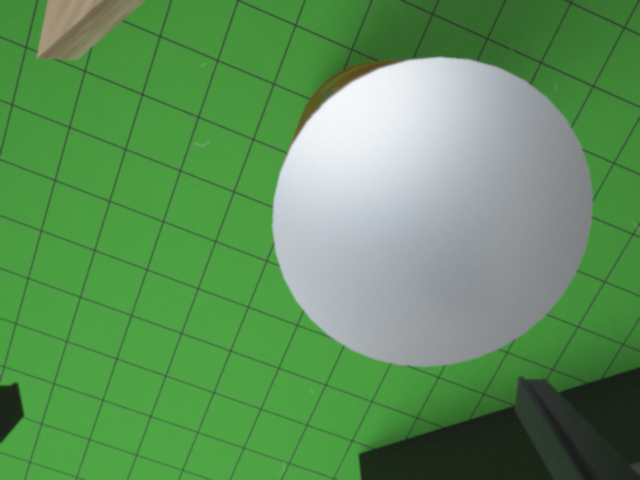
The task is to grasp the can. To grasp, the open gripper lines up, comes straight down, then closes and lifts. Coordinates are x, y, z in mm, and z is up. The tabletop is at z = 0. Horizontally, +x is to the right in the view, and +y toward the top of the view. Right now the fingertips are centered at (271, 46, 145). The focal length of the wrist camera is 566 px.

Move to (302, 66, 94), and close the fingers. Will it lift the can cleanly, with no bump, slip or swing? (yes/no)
yes

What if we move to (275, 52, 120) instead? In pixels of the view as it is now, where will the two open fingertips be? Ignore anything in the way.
(90, 311) and (499, 306)

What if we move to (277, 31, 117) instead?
(116, 390) and (496, 386)

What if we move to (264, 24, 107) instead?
(81, 390) and (431, 386)
